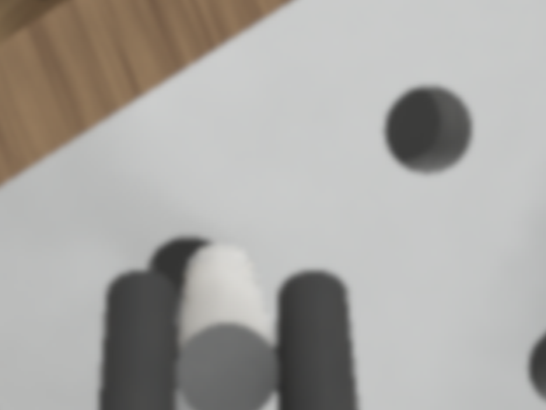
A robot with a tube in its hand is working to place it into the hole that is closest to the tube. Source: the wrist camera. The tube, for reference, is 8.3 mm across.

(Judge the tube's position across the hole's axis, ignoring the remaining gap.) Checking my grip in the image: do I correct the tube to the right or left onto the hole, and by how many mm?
Left, 3.8 mm
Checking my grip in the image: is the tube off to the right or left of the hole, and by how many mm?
Right, 3.8 mm
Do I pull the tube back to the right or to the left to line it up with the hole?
left
